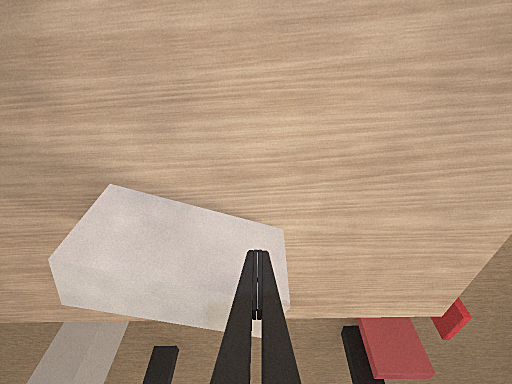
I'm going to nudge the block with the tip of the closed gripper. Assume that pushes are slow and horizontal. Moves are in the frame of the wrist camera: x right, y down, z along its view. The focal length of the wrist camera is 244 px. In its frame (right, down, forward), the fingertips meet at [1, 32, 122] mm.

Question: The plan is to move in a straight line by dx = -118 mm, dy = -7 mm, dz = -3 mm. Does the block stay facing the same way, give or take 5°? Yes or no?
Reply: Yes
